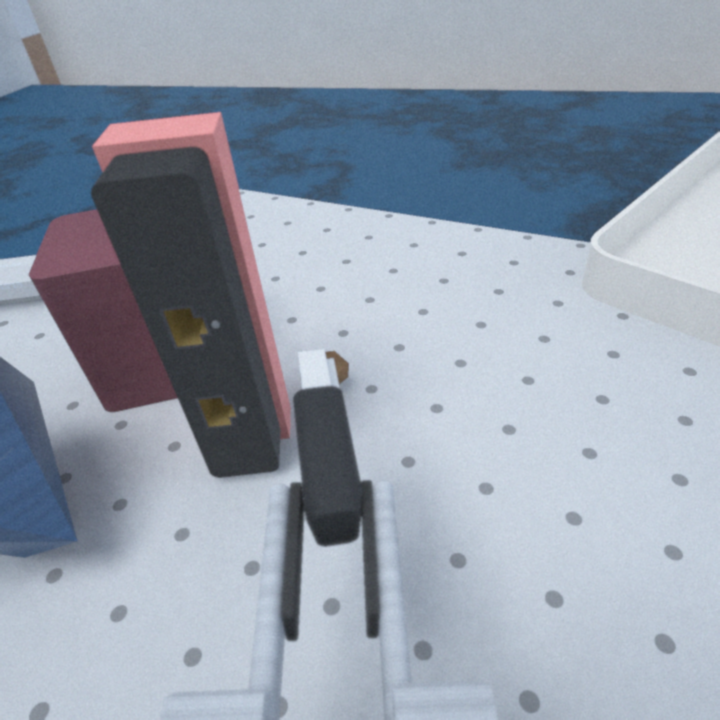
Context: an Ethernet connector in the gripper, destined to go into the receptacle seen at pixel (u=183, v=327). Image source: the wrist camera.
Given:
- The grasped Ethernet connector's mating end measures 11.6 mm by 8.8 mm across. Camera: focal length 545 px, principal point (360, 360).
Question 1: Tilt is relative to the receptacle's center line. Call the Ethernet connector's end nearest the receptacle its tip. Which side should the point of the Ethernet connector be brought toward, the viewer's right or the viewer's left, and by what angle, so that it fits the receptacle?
The viewer's right, 5°

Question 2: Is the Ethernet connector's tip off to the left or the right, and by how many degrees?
The left, 5°

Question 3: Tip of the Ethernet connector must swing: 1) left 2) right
2

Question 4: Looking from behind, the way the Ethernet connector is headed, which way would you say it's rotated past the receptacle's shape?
Clockwise.

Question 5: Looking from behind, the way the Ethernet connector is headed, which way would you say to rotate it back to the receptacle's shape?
Counterclockwise.

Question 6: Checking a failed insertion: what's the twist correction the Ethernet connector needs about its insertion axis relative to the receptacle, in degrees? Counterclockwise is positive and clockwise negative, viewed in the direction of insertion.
5°

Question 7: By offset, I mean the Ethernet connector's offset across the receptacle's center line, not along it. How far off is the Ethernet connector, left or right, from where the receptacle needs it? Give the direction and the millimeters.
33.9 mm right

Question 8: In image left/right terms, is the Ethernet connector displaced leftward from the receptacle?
No

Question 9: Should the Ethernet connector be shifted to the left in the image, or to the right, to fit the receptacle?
It should be shifted to the left.
